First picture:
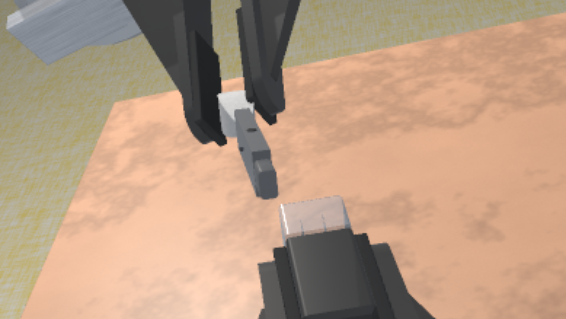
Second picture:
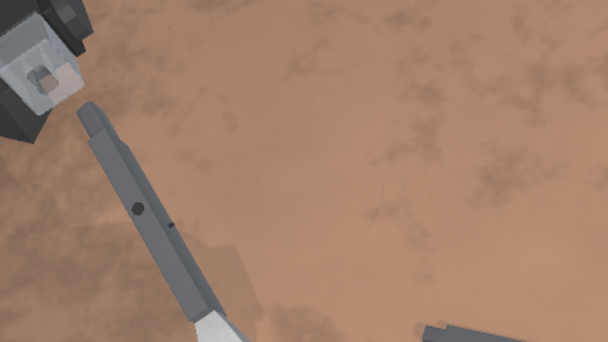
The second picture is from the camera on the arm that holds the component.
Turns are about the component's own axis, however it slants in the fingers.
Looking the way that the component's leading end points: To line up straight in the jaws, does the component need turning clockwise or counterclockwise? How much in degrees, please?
clockwise, 21.6°
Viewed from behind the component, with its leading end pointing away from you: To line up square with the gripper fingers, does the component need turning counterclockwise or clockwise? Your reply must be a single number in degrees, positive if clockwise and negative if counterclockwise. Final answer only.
21.6
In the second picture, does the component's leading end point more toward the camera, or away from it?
away
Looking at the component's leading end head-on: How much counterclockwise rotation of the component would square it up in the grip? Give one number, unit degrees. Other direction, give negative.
21.6
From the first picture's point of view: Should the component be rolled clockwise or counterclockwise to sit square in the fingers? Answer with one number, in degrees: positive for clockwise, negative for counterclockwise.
-21.6
